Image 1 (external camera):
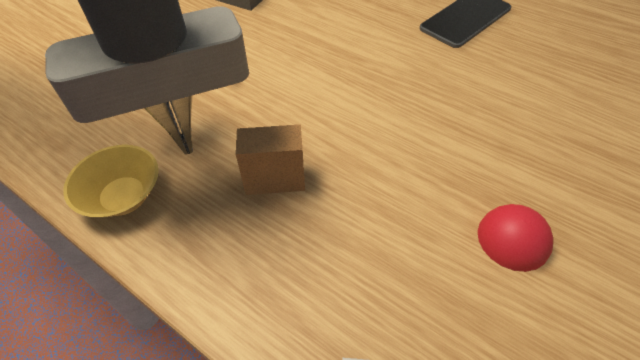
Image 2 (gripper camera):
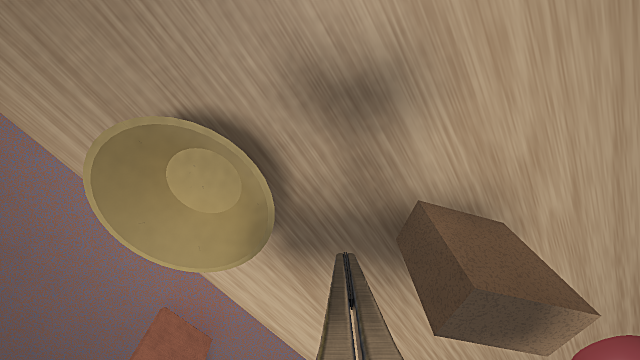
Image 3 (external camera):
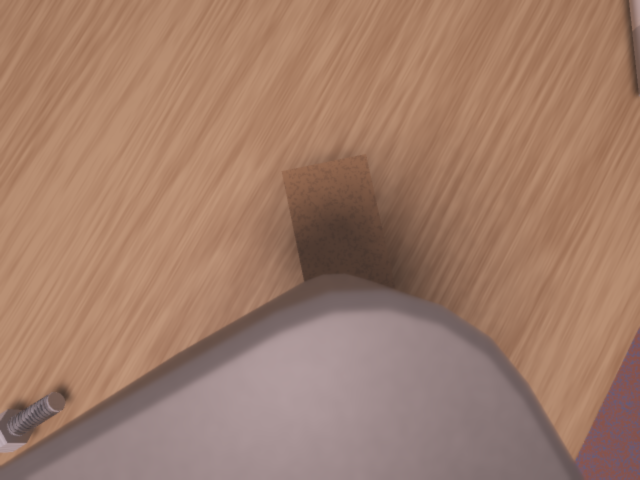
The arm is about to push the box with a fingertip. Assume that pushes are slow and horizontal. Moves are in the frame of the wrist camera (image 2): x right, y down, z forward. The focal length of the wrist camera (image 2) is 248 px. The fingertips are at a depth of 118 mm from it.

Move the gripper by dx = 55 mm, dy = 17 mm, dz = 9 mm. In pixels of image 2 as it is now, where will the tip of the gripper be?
(449, 284)

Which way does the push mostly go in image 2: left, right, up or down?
right

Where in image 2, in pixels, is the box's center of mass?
(474, 268)

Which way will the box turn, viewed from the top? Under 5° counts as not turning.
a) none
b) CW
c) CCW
a
